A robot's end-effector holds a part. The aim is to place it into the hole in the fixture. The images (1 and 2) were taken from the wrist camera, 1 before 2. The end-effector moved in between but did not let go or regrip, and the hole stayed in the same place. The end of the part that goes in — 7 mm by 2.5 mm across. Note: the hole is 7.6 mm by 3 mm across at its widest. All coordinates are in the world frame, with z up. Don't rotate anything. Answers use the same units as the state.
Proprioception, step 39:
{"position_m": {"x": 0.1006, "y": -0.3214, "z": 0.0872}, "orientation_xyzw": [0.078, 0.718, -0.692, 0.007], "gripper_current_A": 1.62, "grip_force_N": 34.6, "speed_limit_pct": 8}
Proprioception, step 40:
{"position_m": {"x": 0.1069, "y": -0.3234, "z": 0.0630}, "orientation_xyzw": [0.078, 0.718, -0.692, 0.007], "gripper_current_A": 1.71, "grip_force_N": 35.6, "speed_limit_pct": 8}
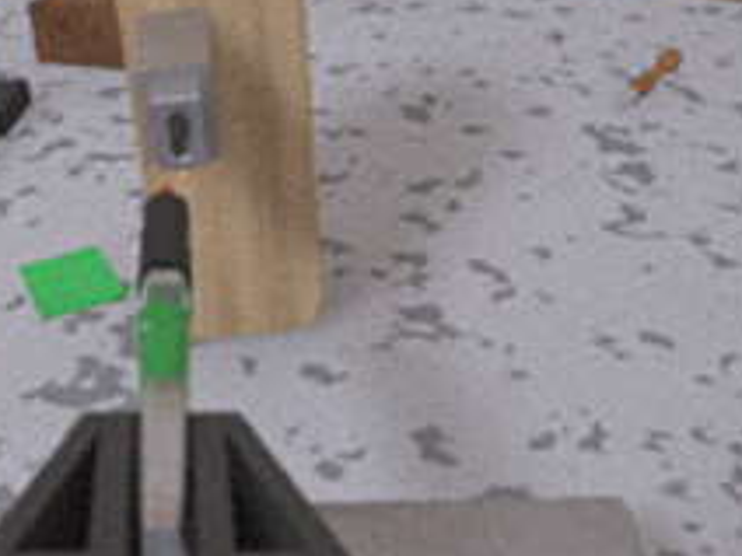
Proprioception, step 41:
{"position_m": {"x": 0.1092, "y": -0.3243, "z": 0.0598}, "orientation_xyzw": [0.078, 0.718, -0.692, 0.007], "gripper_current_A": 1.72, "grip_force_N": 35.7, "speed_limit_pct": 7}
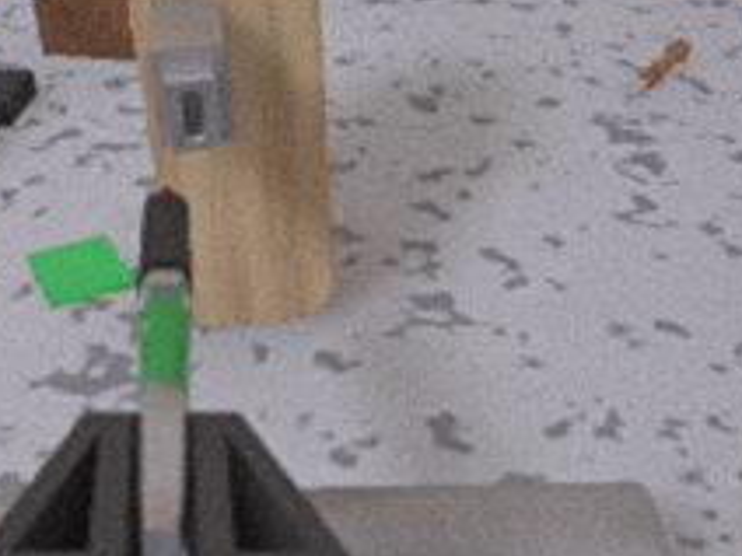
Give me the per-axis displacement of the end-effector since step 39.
{"x": 0.0086, "y": -0.0029, "z": -0.0274}
